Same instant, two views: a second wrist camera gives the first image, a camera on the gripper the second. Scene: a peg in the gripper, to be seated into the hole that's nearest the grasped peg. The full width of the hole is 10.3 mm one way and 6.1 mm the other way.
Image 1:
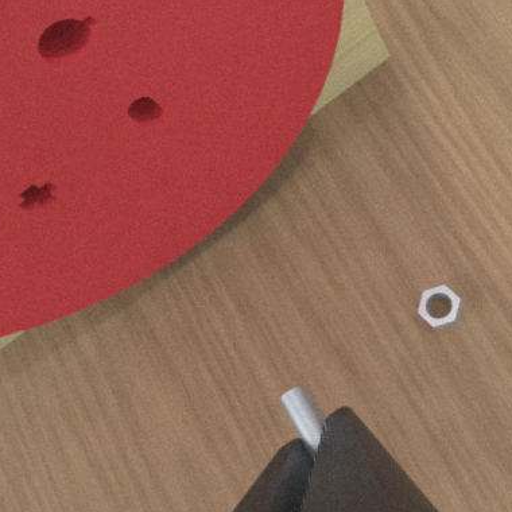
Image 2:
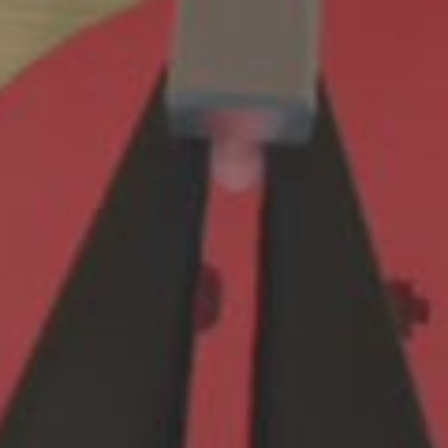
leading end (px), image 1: (294, 394)
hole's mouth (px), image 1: (146, 112)
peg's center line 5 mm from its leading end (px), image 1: (307, 416)
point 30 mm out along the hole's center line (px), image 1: (209, 220)
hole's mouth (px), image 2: (201, 297)
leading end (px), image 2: (237, 150)
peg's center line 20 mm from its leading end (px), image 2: (241, 93)
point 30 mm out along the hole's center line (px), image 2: (201, 255)
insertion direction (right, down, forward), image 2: [-0.08, 0.41, 0.91]
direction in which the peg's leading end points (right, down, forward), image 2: [-0.08, 0.41, 0.91]
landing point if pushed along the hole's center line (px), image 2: (228, 274)
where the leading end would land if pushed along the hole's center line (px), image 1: (141, 130)
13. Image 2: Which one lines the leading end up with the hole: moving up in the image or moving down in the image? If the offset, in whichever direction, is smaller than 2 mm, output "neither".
down
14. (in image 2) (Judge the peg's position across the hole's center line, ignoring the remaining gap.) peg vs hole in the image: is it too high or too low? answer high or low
high
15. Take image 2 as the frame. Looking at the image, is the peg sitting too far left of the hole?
No
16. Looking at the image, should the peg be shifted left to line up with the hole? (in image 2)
Yes
